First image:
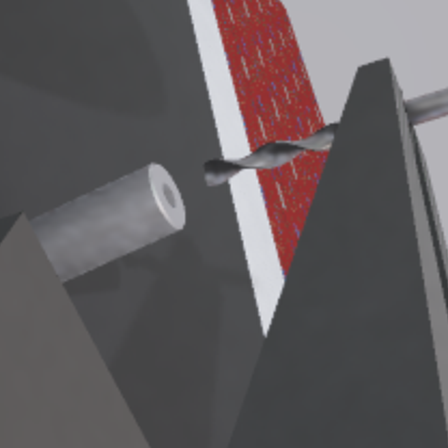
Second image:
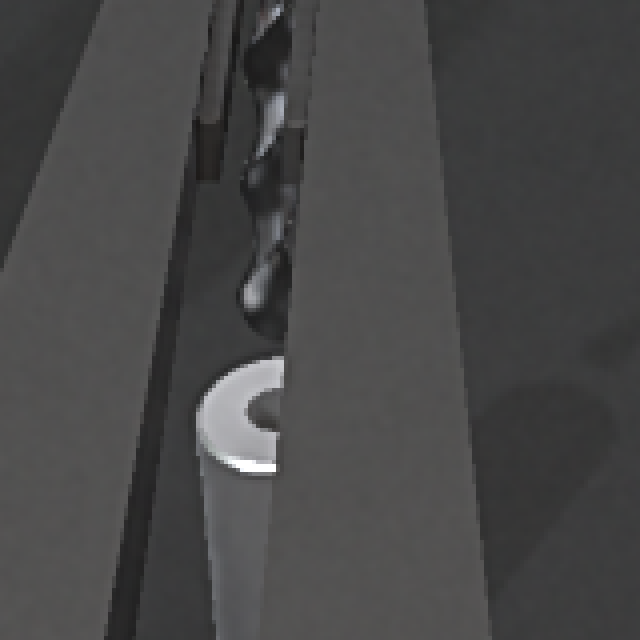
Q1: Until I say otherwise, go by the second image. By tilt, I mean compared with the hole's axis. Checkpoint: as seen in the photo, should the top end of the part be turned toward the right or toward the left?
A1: left
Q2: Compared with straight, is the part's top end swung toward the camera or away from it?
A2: The top end is swung toward the camera.
